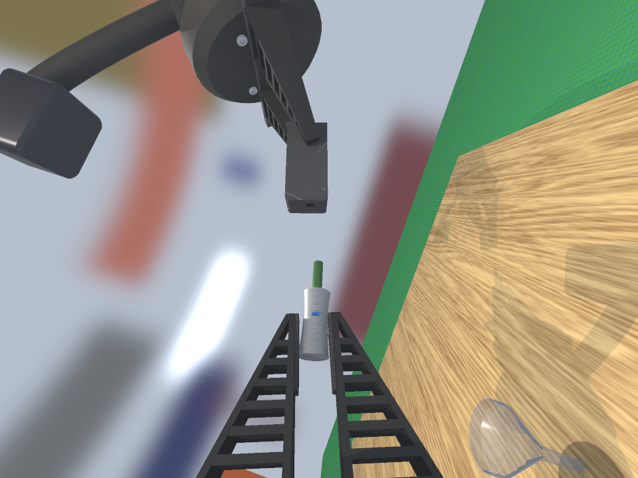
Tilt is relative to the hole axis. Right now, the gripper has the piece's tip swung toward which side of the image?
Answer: Right

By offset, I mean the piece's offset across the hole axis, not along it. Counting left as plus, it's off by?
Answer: -4 mm

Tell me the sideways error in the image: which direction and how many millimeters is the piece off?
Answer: Right, 4 mm

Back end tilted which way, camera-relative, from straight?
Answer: Toward the camera.
